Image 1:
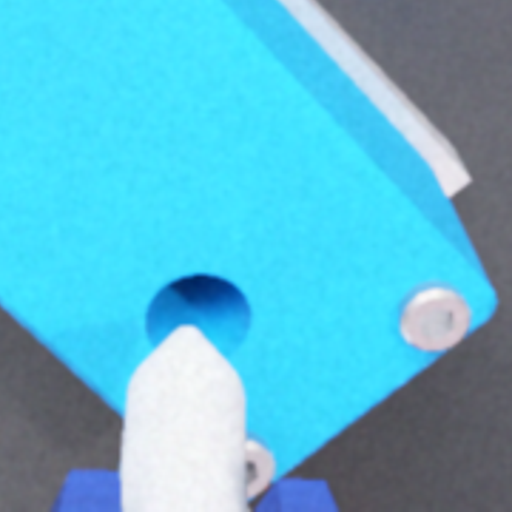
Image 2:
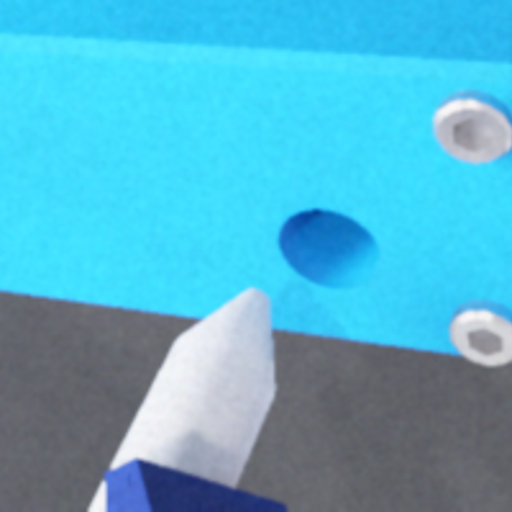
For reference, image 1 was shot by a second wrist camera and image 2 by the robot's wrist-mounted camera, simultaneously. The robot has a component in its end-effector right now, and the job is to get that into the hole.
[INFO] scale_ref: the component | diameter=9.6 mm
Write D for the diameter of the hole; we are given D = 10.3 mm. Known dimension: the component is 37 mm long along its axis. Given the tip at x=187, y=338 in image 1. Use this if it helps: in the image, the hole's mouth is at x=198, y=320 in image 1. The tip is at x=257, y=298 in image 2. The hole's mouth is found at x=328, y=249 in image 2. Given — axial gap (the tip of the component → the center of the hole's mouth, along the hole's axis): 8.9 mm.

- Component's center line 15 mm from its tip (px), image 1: x=184, y=450
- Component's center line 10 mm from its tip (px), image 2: x=217, y=383
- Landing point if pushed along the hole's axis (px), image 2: x=281, y=232
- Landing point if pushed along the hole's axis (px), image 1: x=179, y=279

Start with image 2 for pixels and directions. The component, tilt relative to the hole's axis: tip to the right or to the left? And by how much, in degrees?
Right, 4.7°

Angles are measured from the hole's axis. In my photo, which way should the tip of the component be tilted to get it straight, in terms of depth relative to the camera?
Away from the camera

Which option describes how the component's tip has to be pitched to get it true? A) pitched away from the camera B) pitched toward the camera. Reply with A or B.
A

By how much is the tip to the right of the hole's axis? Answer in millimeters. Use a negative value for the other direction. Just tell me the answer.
-4.9

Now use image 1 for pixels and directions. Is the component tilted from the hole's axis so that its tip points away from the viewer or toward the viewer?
Away

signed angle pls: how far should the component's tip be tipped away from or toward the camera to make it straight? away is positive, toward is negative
-3.5°
